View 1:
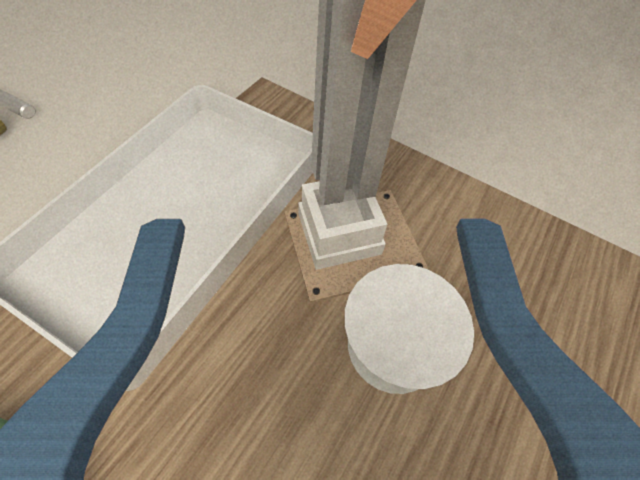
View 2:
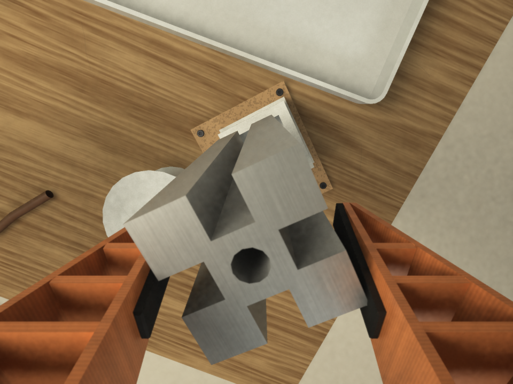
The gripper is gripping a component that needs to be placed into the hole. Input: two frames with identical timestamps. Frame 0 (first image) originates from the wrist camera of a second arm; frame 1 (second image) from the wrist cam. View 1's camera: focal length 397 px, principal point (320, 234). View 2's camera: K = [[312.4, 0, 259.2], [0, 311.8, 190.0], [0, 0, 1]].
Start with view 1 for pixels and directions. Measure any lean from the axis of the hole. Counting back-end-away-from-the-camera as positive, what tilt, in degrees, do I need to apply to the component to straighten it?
-2 degrees
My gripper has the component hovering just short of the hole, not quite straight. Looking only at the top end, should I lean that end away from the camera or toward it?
Toward the camera.
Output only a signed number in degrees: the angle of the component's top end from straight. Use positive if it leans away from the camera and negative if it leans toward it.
2
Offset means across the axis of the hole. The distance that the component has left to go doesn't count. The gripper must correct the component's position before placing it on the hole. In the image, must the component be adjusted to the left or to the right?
To the right
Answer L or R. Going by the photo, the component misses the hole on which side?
L
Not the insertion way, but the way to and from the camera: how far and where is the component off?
4 mm too close to the camera
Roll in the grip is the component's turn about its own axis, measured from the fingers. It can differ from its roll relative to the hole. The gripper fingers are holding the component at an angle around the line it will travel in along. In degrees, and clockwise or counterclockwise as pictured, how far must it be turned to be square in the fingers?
25 degrees, clockwise
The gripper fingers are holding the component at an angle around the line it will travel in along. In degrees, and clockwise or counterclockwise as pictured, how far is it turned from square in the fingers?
25 degrees, counterclockwise
